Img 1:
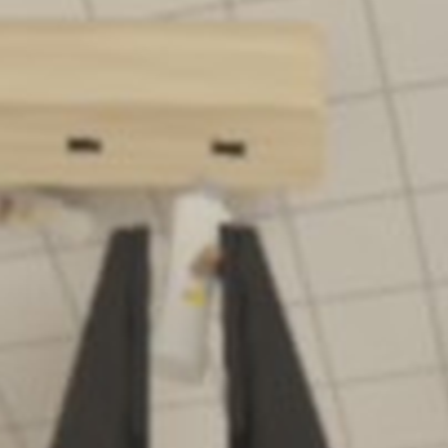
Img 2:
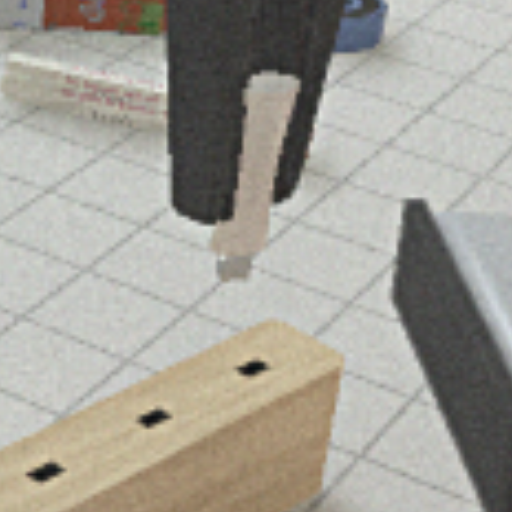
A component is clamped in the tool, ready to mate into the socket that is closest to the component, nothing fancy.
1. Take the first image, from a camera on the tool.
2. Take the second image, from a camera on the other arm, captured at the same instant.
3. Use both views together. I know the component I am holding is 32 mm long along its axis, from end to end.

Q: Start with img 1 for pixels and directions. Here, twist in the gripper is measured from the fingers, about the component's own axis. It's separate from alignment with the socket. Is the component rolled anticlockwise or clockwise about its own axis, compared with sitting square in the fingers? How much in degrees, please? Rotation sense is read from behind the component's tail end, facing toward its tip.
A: Can't tell exactly from this view: probably between 50.0 degrees clockwise and 10.0 degrees clockwise. I'd look again from closer, or from another side.
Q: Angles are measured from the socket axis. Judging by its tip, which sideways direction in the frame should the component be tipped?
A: Left
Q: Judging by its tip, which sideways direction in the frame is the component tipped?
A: Right
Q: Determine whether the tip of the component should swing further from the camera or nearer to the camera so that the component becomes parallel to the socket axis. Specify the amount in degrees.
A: further, 6.4 degrees
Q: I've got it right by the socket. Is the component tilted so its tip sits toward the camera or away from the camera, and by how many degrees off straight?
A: Tip toward the camera, 6.4°
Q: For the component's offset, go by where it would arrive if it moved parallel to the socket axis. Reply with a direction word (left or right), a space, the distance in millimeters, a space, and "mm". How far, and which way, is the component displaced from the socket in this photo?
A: left 2.4 mm
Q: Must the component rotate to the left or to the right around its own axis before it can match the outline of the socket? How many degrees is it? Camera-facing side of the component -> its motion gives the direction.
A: Can't tell exactly from this view: somewhere between 61.0 degrees left and 21.0 degrees left. A closer look or another angle would help.
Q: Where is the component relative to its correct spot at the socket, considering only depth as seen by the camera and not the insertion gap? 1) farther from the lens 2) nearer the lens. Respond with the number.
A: 2
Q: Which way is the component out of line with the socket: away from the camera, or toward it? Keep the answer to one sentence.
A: It is out of line toward the camera.
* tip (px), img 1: (208, 183)
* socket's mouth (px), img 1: (228, 148)
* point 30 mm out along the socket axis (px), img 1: (219, 289)
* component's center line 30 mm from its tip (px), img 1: (175, 354)
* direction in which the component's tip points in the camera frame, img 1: [0.16, -0.74, 0.65]
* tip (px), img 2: (231, 276)
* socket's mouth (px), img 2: (252, 368)
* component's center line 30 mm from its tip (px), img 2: (266, 98)
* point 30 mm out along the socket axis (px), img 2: (282, 183)
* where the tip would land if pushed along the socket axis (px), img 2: (219, 359)
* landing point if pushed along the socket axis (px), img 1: (213, 123)
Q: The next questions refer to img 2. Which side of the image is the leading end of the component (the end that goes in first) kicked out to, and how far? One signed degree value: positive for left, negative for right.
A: 1.9°
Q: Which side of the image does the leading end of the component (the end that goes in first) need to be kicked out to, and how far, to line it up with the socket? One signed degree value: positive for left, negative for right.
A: -1.9°
